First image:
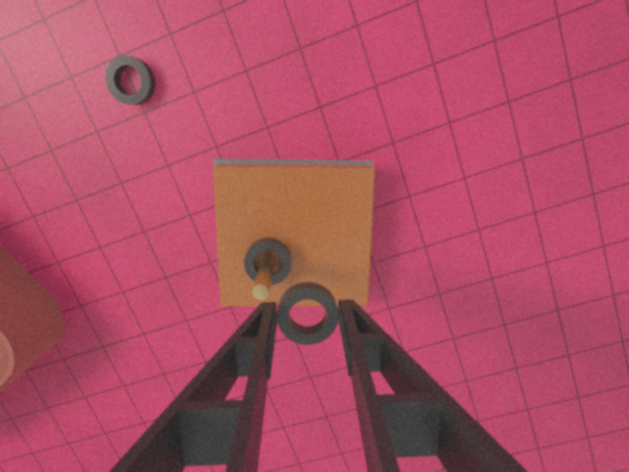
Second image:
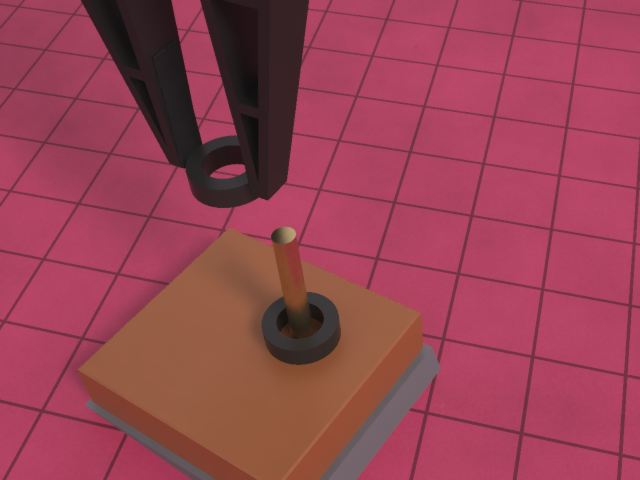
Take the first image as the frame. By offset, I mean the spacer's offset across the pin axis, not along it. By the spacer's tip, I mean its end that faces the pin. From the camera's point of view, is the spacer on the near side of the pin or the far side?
The far side.

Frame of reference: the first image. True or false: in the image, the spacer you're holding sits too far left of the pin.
False
